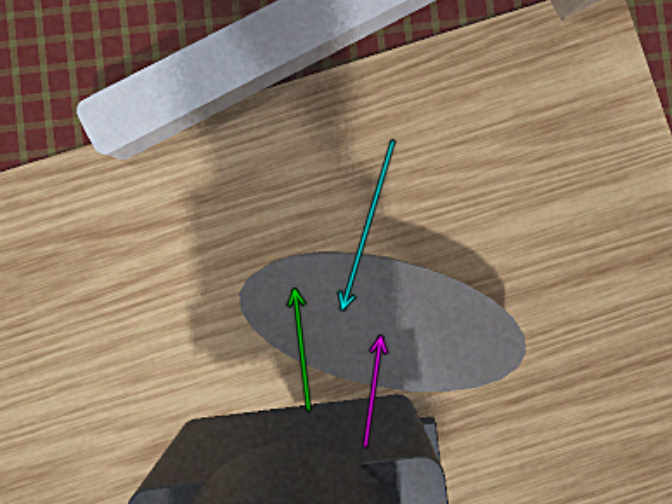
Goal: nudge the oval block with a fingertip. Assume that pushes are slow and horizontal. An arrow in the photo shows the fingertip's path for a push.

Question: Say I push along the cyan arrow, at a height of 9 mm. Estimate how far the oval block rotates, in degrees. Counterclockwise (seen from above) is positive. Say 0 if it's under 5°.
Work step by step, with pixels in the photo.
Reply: The push goes from (392, 141) to (342, 307).
In the photo, it goes mostly down.
The center of mass is at (379, 317).
The push's line passes left of the center of mass.
Pushing down, left of the center of mass, turns it counterclockwise.
Answer: 27
